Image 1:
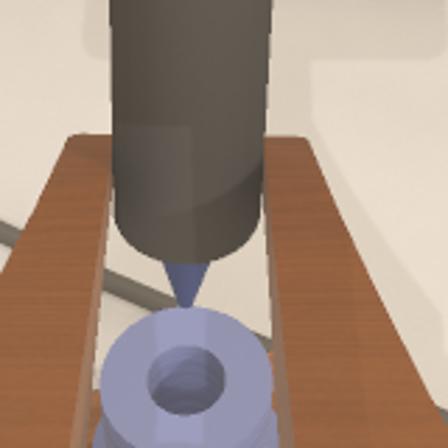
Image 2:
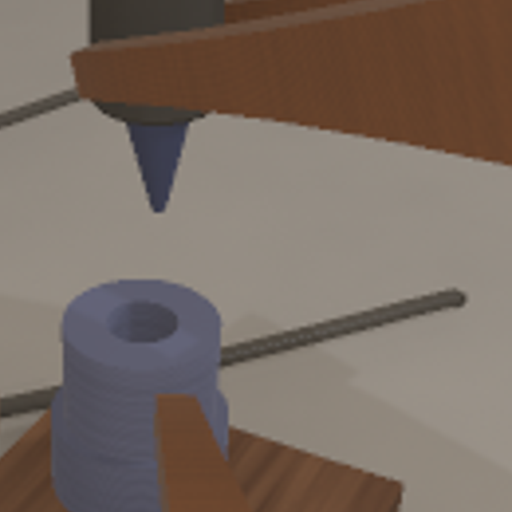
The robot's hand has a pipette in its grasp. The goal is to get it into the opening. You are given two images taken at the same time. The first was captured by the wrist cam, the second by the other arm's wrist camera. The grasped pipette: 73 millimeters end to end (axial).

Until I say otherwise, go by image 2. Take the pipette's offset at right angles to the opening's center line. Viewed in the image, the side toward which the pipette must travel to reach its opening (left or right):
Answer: Left
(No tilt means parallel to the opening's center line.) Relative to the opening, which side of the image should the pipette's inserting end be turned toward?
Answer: Left
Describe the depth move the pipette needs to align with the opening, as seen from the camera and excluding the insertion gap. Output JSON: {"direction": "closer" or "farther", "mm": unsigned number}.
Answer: {"direction": "farther", "mm": 1}
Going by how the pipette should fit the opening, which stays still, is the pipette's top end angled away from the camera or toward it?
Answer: The top end is angled 3.7 degrees away from the camera.
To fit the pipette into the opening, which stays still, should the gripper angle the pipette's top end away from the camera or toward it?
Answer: Angle the top end 3.7 degrees toward the camera.
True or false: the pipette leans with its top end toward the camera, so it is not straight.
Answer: False
